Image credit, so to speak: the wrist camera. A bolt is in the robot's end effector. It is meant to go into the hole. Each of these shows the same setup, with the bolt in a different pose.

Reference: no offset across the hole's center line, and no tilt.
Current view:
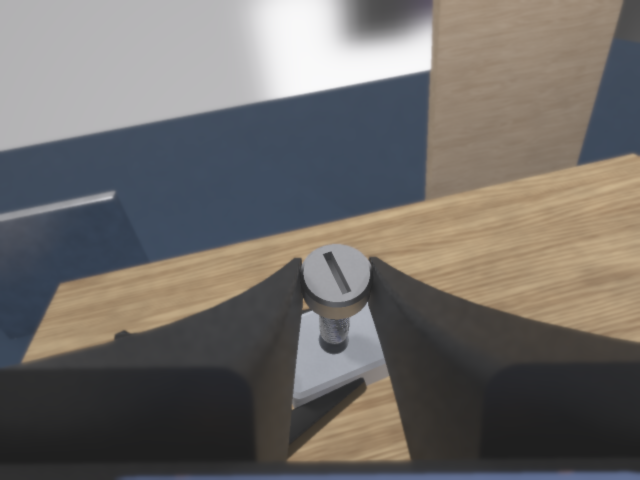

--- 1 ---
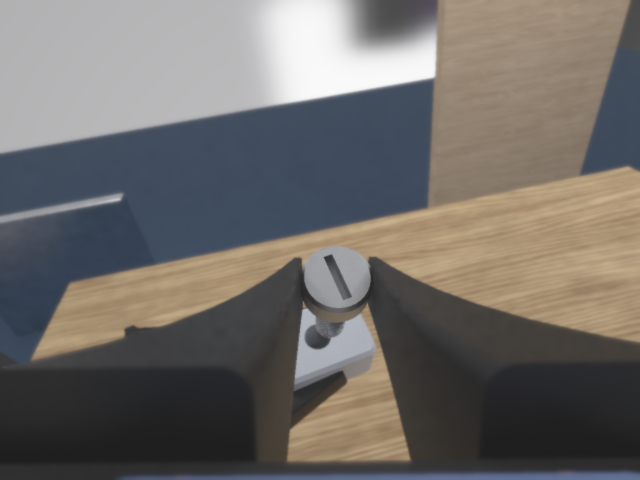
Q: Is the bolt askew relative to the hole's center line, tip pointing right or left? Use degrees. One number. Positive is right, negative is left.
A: -2
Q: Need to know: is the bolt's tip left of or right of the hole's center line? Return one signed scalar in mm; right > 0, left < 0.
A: +5
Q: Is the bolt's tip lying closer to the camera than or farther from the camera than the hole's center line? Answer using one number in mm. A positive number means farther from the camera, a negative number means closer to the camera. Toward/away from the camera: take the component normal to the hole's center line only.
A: -7
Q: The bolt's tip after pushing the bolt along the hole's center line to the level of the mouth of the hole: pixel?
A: [329, 350]
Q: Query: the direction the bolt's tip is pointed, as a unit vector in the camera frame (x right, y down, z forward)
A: [-0.03, 0.51, 0.86]

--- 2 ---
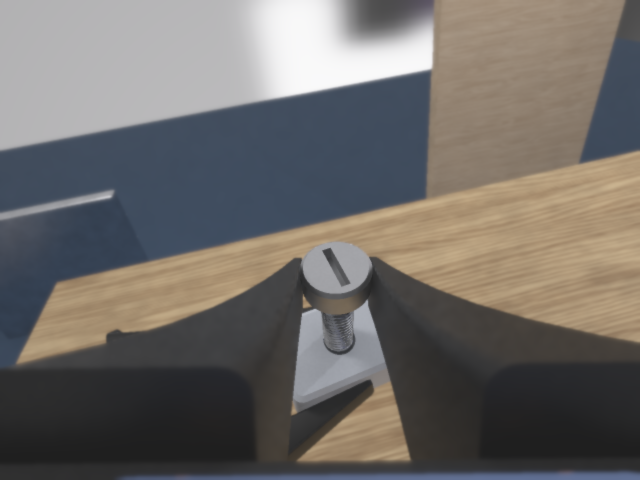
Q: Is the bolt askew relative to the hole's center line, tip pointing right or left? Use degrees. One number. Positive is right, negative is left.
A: +3
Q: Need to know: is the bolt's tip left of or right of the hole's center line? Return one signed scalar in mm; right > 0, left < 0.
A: 0
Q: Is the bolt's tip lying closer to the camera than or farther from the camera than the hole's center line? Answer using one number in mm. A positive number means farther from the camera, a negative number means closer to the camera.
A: 0
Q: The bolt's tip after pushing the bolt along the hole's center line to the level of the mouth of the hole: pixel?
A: [338, 338]
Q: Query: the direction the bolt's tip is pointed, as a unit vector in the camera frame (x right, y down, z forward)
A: [0.05, 0.67, 0.74]

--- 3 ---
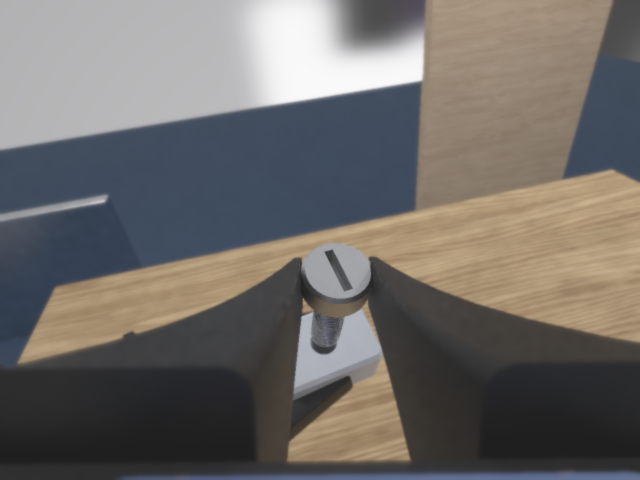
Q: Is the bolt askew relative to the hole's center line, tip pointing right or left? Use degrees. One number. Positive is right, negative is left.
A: -3
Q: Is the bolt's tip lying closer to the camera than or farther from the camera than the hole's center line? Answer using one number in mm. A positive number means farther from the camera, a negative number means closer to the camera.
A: -9
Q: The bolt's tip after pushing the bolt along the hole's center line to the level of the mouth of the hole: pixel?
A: [323, 359]
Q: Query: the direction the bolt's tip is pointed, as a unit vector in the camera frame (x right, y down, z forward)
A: [-0.08, 0.62, 0.78]
